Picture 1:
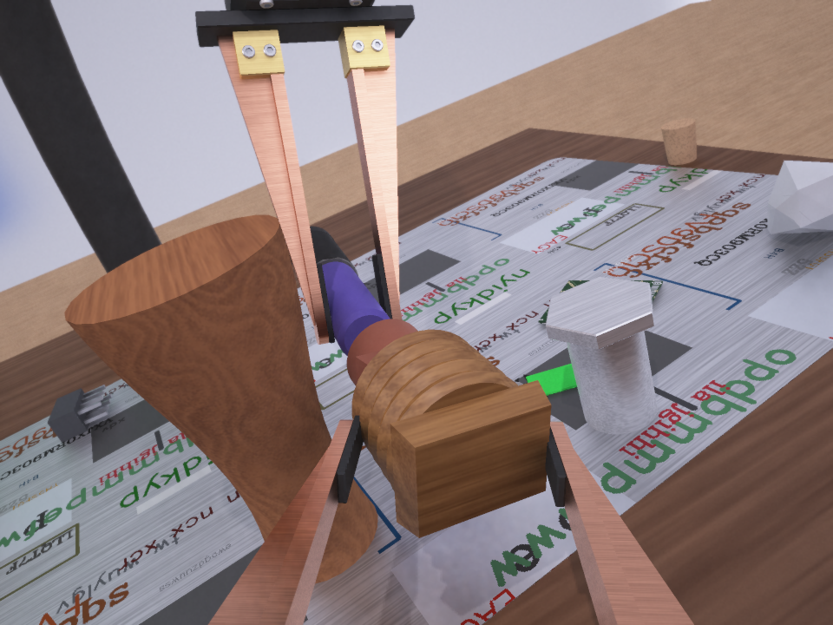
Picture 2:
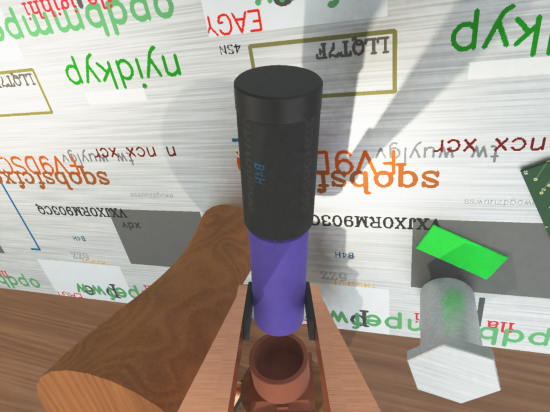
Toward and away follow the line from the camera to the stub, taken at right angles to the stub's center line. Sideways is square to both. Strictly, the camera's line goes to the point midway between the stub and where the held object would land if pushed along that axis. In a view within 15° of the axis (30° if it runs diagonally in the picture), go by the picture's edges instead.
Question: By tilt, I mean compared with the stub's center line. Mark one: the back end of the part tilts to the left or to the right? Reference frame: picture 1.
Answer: right
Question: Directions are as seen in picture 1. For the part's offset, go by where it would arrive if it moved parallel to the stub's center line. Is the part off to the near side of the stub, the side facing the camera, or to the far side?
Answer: near
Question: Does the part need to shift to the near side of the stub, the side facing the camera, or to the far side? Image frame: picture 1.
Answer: far
